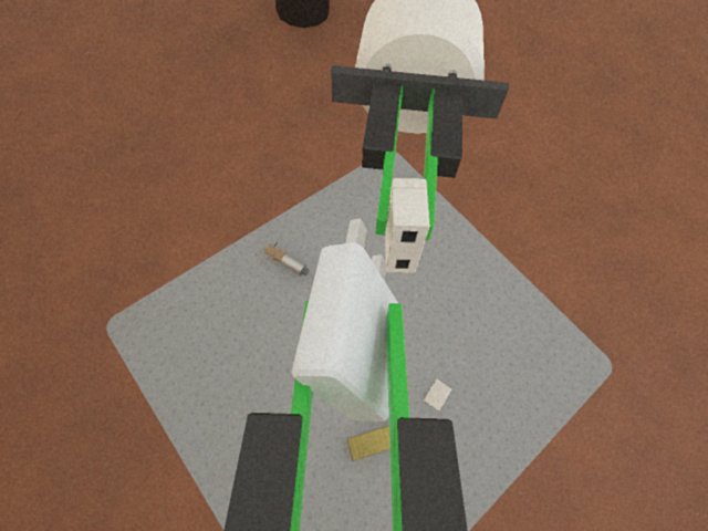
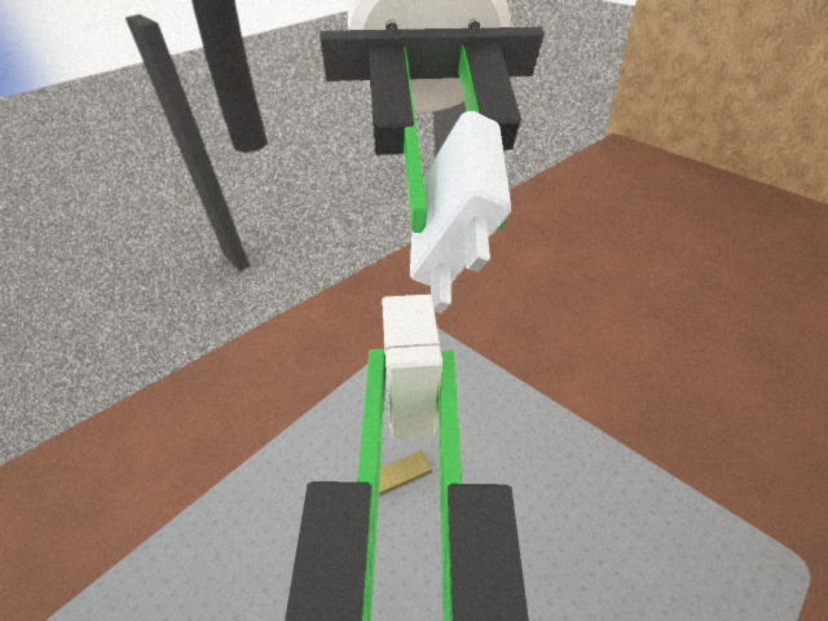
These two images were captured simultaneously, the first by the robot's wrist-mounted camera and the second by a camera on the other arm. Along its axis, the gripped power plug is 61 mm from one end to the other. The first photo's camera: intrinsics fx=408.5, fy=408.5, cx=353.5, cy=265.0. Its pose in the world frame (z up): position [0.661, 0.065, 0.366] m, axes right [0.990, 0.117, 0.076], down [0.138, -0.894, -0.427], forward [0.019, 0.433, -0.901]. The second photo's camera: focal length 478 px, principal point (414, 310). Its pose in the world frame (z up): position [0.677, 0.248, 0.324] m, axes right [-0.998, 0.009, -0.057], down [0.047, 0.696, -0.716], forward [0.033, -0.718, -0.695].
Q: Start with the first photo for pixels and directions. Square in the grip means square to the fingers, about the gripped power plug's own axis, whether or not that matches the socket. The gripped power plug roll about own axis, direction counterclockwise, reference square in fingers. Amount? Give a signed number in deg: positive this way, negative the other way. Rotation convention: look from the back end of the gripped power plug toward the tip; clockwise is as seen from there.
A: 24
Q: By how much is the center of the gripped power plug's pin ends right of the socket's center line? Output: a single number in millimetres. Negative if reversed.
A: -14.2
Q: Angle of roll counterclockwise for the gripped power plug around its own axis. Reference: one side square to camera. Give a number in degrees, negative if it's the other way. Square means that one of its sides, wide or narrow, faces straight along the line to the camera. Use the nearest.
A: 27
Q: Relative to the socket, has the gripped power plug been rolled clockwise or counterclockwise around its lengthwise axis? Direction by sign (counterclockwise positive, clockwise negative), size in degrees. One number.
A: 25
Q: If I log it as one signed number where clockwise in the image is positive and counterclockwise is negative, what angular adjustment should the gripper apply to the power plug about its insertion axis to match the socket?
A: 25°
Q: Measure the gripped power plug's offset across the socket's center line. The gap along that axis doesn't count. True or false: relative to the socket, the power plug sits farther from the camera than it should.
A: False
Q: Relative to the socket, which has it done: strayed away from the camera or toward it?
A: toward
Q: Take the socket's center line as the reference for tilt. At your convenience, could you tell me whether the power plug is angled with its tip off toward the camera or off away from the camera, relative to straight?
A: Away
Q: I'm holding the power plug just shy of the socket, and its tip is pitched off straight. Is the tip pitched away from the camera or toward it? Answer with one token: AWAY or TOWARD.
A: AWAY
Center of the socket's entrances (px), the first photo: (405, 251)
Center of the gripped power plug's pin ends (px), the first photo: (370, 242)
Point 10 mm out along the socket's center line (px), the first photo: (406, 272)
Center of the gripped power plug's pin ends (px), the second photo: (458, 287)
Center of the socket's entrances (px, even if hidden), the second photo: (406, 337)
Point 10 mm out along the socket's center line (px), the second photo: (404, 313)
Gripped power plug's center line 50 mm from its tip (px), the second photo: (454, 181)
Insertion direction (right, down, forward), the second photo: [0.10, 0.74, -0.67]
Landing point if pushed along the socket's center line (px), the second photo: (461, 301)
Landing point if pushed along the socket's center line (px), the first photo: (370, 229)
